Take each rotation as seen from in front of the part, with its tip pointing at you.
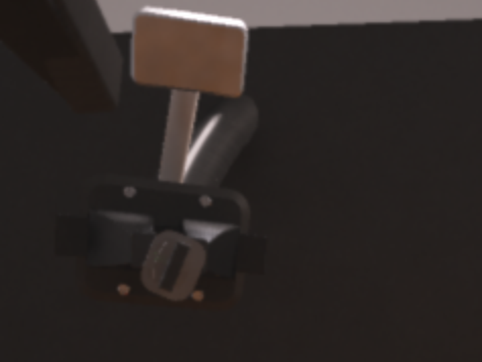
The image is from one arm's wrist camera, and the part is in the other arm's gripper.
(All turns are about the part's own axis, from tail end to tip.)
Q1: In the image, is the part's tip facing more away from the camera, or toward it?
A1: toward
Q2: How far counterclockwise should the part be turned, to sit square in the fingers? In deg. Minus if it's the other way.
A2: 18
